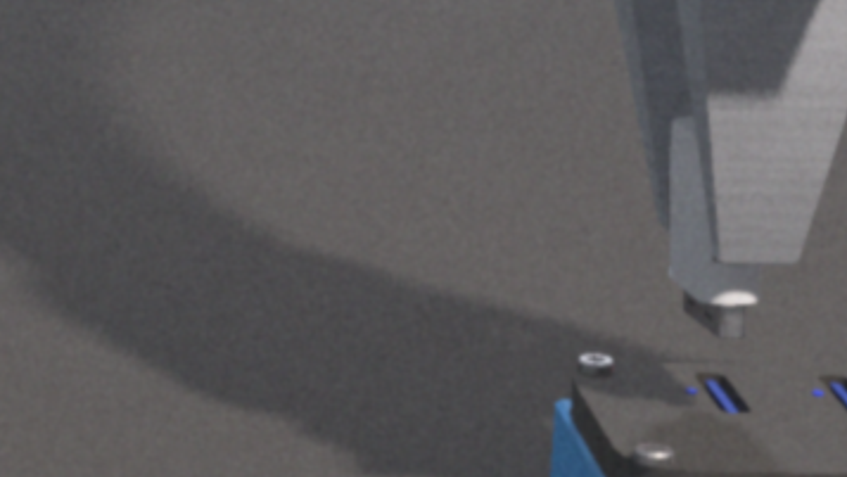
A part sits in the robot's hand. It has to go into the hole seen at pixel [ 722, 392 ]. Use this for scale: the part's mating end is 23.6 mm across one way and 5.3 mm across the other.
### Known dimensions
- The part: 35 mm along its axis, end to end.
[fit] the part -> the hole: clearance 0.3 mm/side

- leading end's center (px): [713, 323]
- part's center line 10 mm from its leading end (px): [714, 268]
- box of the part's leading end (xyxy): [684, 308, 744, 339]
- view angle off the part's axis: 77 deg
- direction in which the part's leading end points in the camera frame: [0.01, 0.99, 0.12]
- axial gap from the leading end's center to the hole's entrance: 15 mm
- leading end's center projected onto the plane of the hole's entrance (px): [707, 406]
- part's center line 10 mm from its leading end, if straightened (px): [717, 269]
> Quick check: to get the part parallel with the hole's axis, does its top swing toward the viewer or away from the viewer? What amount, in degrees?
toward, 2 deg
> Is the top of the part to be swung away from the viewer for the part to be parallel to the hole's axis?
no
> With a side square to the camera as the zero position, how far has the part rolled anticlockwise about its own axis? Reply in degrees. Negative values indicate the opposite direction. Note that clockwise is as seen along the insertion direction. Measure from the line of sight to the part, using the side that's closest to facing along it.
17
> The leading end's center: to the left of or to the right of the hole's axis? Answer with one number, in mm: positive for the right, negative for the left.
-2
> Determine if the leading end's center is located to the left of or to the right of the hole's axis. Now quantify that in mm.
left, 2 mm
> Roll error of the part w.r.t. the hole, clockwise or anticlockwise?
anticlockwise
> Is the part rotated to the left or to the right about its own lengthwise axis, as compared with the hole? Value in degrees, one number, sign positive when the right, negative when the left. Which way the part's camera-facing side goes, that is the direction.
4
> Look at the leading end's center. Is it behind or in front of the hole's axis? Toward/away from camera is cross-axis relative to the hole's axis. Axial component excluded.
in front
